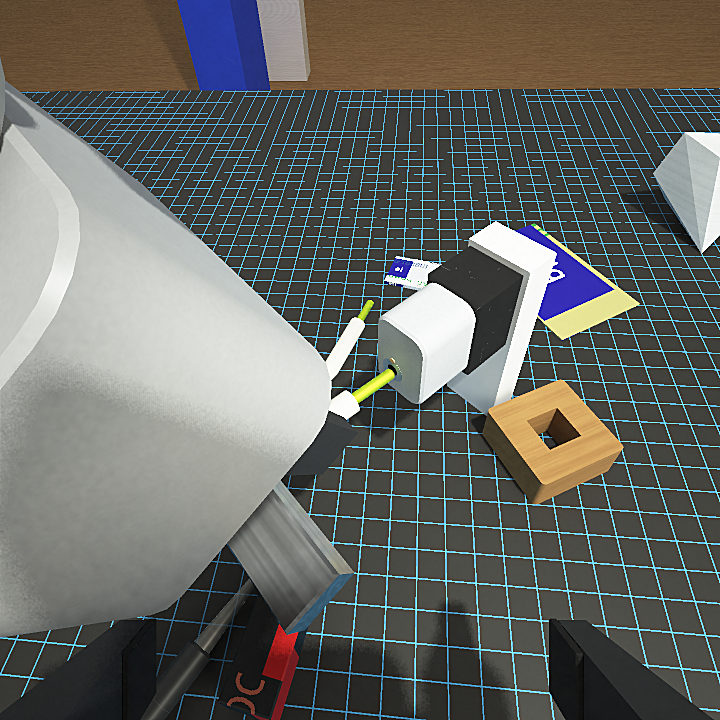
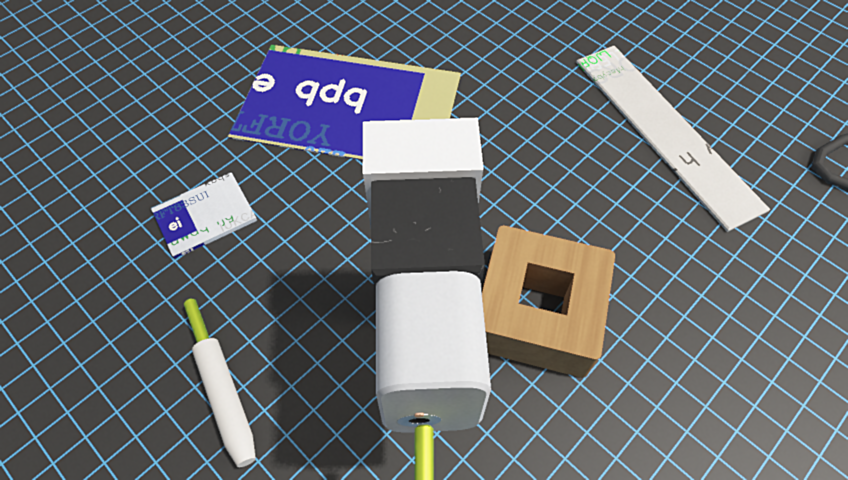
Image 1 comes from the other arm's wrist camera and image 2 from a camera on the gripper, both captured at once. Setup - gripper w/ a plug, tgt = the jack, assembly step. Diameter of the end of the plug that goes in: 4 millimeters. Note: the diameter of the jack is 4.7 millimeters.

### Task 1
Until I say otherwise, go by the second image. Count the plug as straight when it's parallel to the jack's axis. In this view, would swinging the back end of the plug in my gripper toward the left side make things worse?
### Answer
Yes

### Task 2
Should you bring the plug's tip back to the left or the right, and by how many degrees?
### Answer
The left, 2.5°

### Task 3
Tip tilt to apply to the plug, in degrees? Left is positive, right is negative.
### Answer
+2.5°

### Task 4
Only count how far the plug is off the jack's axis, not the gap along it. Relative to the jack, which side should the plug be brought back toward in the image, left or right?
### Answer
Left

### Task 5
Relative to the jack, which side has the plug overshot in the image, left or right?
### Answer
Right
